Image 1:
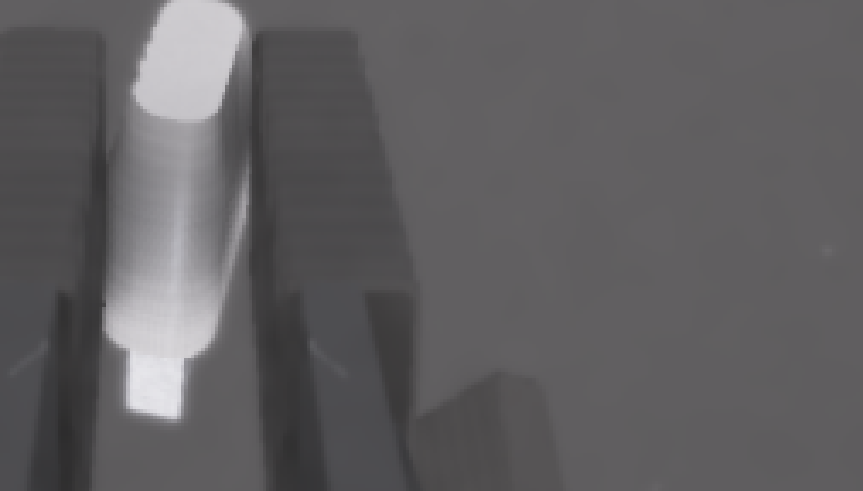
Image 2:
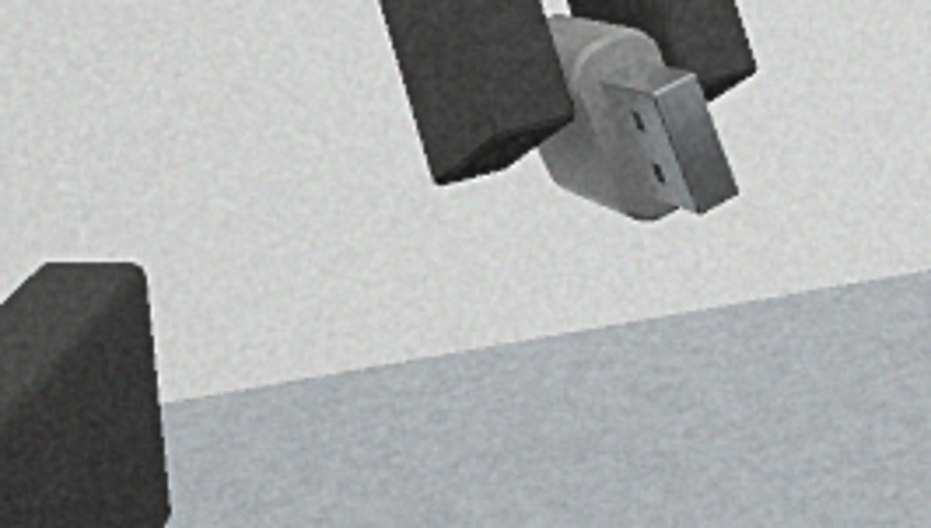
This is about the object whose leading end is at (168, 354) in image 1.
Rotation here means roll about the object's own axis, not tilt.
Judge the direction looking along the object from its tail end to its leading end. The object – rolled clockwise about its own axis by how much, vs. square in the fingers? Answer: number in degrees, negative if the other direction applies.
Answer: 13.0
